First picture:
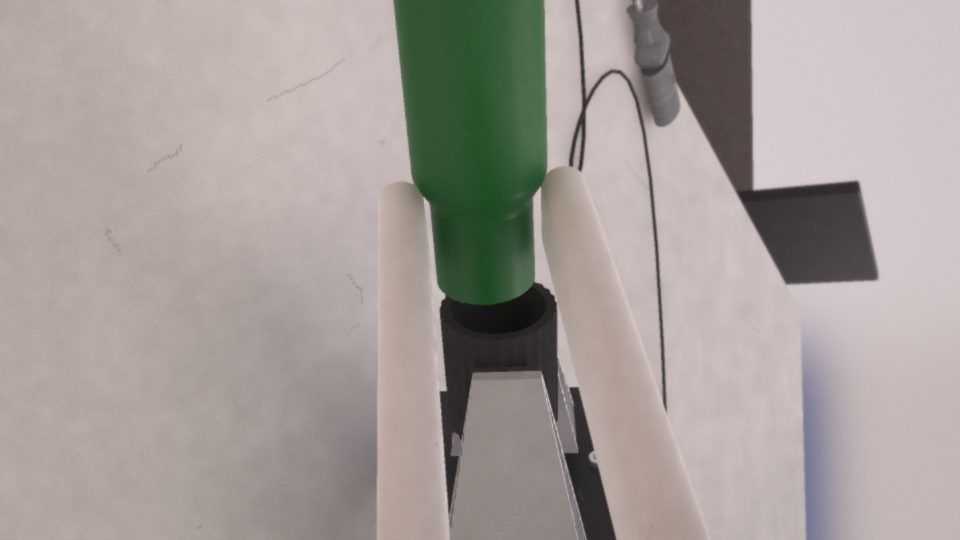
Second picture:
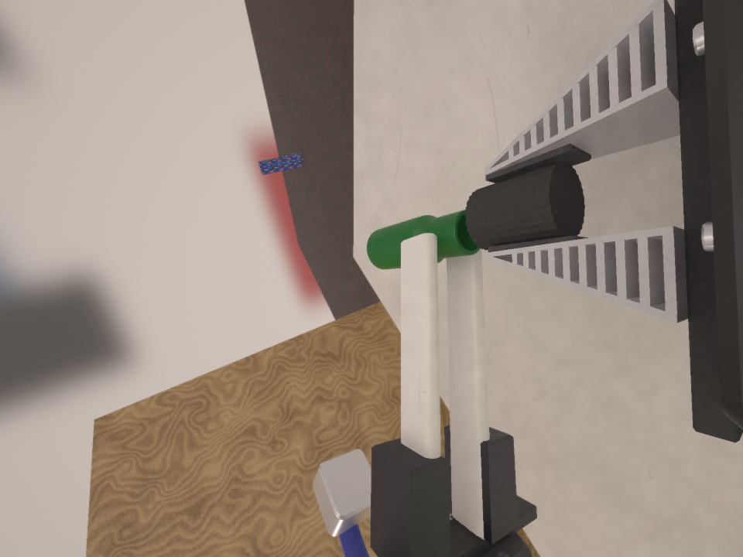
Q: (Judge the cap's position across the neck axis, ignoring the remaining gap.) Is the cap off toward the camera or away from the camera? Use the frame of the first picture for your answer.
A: away from the camera

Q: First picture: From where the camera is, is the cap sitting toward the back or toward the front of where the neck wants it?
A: back

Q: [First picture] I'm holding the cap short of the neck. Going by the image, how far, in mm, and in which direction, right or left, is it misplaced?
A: 2.1 mm, right
